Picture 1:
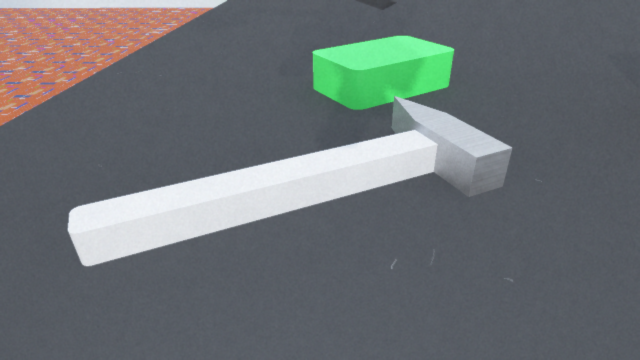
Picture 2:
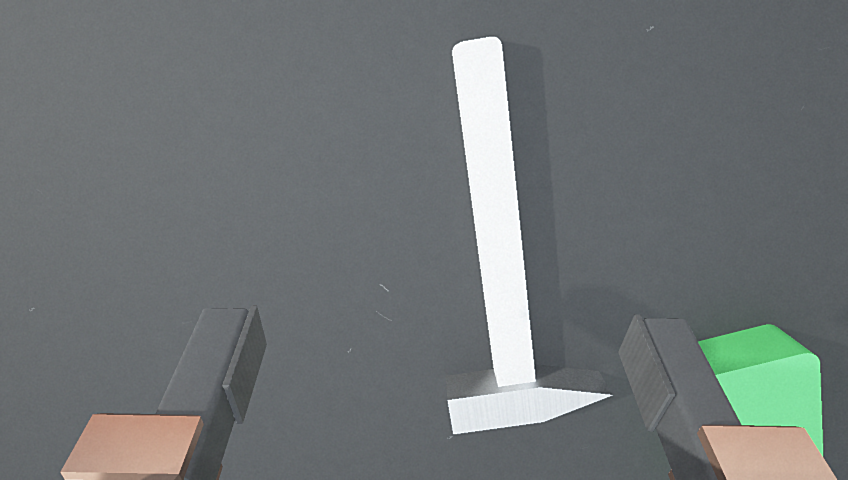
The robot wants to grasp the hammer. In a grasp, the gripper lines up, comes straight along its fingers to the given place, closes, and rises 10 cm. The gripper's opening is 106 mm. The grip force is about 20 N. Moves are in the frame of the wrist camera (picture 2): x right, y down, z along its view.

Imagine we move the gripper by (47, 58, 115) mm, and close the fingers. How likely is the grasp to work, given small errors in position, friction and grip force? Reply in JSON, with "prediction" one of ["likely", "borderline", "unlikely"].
{"prediction": "borderline"}
